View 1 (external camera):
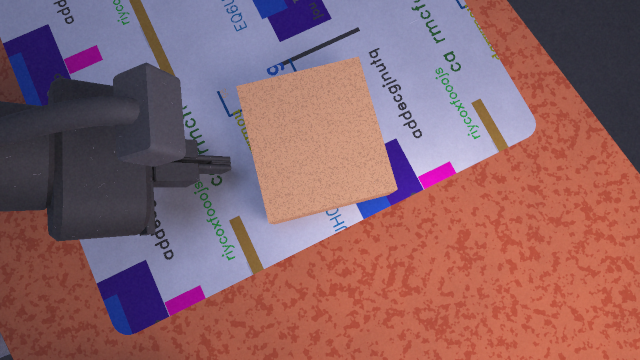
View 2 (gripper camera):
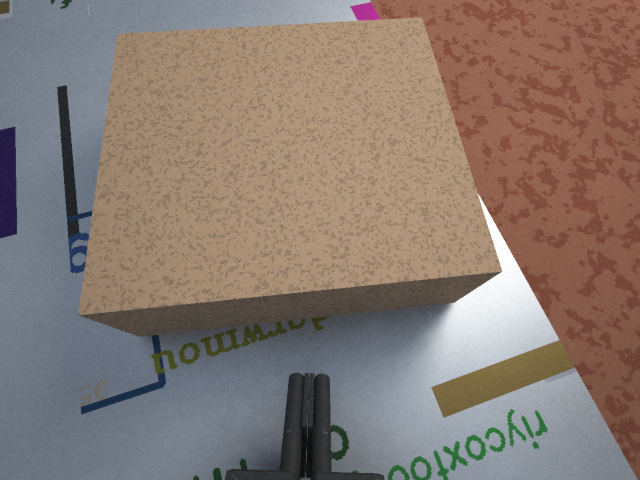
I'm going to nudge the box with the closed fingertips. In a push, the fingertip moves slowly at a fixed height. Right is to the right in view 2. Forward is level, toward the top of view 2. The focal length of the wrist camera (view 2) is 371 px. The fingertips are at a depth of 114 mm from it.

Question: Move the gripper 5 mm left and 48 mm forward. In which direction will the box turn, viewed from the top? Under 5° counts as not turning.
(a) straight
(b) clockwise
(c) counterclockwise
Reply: a
